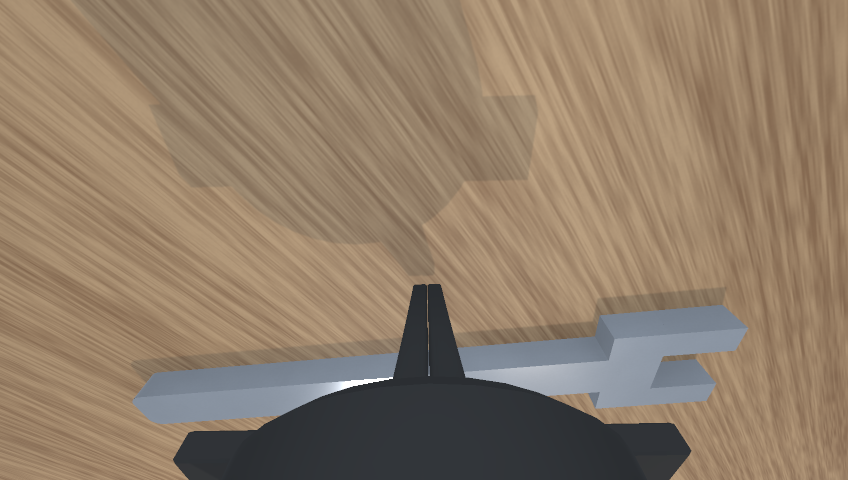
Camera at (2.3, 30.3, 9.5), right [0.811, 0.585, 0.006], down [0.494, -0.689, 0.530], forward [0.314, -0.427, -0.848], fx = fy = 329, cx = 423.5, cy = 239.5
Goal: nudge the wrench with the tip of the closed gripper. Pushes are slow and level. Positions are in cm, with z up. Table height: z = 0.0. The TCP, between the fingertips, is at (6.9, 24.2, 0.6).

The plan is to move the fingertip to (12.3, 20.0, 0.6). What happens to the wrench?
It slides, and turns clockwise by about 10° (seen from above).

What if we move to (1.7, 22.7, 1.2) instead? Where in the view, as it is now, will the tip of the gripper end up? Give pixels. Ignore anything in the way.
(261, 257)

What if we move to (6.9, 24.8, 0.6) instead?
(436, 280)
